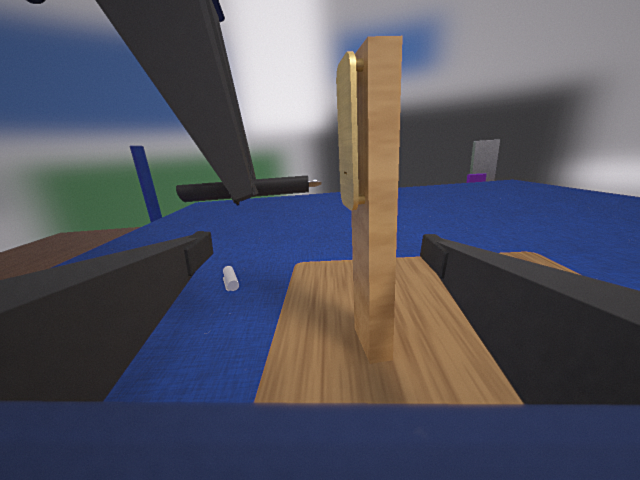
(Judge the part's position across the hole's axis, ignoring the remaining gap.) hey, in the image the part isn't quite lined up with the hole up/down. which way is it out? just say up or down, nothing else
down
